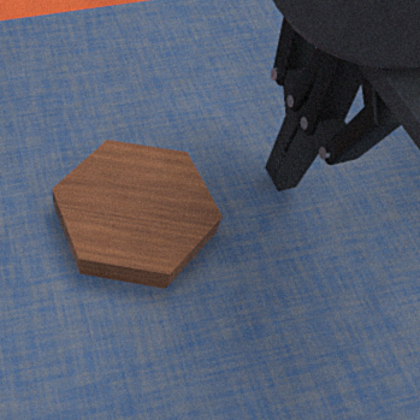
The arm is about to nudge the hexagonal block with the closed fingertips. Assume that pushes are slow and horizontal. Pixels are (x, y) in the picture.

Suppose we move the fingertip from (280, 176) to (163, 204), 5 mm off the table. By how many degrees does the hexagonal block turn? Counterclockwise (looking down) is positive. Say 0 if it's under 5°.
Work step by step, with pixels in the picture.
In the picture, it goes mostly left.
The center of mass is at (134, 211).
The push's line passes through the center of mass.
Pushing left, through the center of mass, slides it with almost no turn.
Answer: 0
